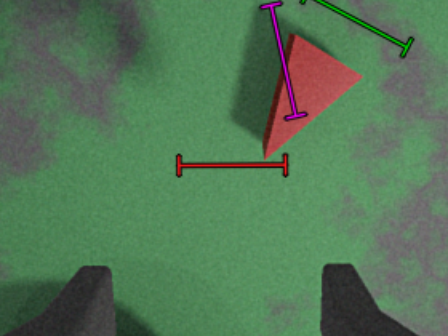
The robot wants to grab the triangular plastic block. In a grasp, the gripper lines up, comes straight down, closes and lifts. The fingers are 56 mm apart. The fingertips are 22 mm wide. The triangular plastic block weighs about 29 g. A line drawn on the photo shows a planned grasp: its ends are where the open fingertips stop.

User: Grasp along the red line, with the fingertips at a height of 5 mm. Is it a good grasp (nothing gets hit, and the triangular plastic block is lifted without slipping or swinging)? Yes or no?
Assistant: No
